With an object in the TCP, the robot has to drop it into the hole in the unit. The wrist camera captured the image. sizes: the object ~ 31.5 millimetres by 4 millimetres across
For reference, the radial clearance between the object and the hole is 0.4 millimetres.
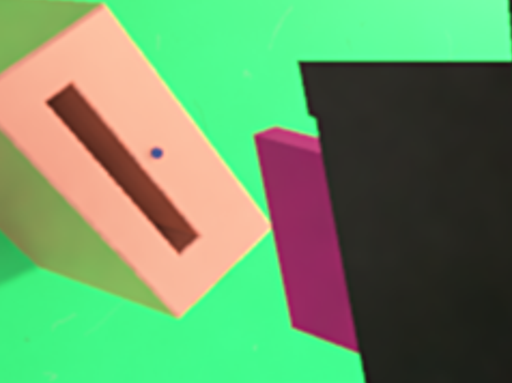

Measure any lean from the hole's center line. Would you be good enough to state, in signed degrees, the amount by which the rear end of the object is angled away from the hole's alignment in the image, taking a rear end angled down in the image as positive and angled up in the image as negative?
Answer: +2.8°
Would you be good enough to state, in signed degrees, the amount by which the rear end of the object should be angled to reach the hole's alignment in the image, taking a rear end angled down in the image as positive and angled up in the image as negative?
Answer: -2.8°
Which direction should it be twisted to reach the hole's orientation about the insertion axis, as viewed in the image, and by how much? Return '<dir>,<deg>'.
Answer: counterclockwise,21.5
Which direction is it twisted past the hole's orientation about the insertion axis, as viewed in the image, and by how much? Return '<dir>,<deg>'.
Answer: clockwise,21.5
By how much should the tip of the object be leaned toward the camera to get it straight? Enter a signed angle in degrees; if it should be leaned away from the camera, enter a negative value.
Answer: -6.3°
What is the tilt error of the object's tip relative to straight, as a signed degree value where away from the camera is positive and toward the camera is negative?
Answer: -6.3°
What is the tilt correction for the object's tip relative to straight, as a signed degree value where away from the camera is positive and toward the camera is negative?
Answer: +6.3°
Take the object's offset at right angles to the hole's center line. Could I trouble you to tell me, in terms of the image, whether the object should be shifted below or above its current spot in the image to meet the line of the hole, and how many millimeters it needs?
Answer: Above, 2.6 mm
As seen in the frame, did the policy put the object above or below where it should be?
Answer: Below
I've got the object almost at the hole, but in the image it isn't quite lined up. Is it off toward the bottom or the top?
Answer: bottom
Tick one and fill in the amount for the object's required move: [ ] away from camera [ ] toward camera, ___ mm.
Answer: Toward camera, 4.5 mm
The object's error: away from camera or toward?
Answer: Away from the camera.
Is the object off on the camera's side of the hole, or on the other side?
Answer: the other side
